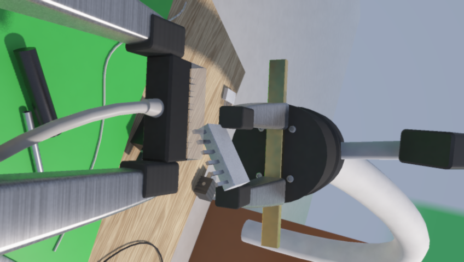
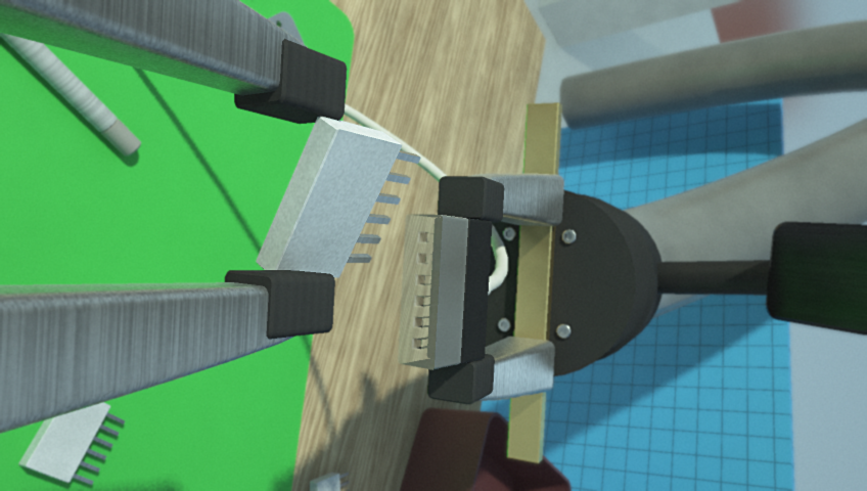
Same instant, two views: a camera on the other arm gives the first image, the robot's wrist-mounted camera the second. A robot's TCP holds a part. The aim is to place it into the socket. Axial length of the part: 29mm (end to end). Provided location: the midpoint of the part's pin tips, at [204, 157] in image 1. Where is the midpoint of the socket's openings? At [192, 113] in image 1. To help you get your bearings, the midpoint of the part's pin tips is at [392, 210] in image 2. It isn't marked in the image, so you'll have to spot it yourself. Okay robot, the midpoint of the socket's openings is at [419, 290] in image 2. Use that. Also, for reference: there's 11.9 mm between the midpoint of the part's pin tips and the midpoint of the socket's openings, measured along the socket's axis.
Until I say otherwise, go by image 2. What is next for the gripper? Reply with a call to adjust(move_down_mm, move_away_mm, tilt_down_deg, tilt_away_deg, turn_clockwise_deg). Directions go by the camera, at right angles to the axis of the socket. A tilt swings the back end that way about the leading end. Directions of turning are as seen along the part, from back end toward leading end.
adjust(18.2, 0.2, 0, 0, -29)
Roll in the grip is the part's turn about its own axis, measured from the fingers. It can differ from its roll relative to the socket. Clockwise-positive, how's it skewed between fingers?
+29°
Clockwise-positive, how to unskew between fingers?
-29°
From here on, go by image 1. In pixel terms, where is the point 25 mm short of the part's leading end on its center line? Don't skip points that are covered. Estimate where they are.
[229, 155]
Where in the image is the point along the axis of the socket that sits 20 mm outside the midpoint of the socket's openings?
[215, 117]
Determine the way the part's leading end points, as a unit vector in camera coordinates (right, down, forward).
[-0.41, -0.02, -0.91]
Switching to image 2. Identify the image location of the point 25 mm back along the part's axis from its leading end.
[310, 200]
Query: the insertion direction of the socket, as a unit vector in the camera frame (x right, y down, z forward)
[0.57, 0.03, 0.82]
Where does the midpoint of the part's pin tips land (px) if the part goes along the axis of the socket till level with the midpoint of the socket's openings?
[423, 214]
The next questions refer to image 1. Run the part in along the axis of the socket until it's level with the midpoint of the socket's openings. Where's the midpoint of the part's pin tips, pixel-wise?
[190, 158]
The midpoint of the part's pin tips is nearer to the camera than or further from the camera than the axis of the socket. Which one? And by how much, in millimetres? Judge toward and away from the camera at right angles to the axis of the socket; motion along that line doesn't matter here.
Further, 0.2 mm
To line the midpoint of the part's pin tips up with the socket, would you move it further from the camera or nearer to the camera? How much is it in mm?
Nearer, 0.2 mm
